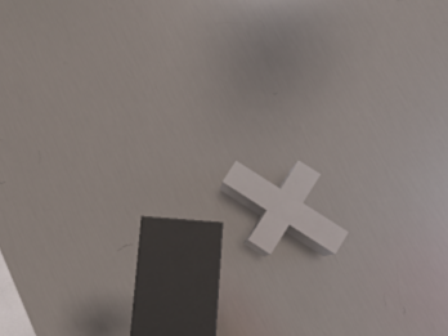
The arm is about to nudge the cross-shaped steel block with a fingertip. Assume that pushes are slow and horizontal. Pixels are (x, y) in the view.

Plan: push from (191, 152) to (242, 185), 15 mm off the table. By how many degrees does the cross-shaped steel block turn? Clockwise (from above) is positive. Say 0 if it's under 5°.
0

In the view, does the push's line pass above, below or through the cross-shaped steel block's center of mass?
Through it

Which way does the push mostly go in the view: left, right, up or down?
right
